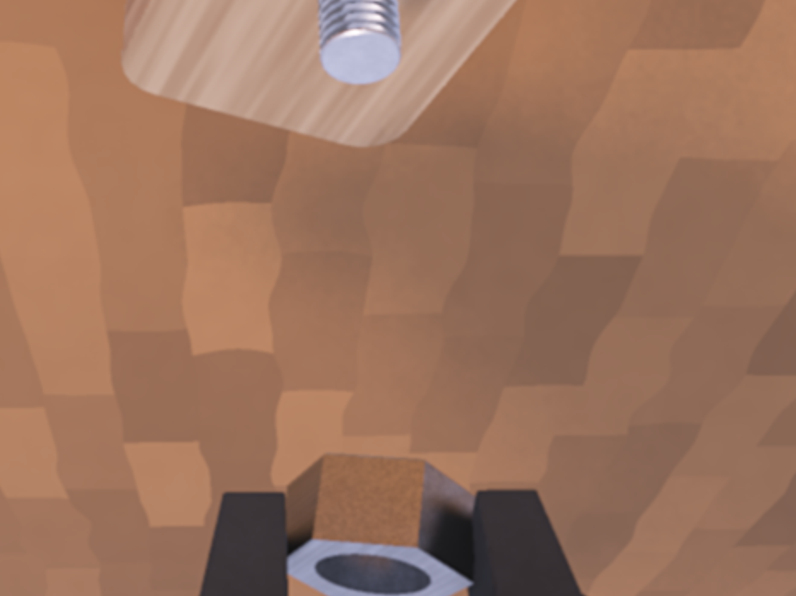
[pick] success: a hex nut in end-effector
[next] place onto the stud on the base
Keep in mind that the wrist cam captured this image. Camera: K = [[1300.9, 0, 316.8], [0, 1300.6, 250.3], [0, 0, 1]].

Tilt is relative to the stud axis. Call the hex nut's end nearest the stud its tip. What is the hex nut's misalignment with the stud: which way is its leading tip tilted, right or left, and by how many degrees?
Right, 9 degrees
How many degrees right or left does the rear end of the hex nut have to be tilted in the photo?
9° right.
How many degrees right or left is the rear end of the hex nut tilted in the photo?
9° left.
